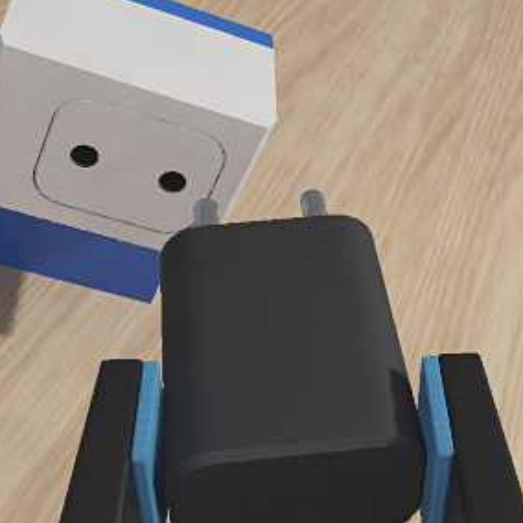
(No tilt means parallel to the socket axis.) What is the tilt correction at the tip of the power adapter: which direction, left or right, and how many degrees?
Right, 4°
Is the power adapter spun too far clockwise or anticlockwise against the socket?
anticlockwise
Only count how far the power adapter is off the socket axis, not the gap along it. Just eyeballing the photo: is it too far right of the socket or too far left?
It's too far right.
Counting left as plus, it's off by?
-25.2 mm
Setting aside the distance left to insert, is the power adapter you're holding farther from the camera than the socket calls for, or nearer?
Nearer
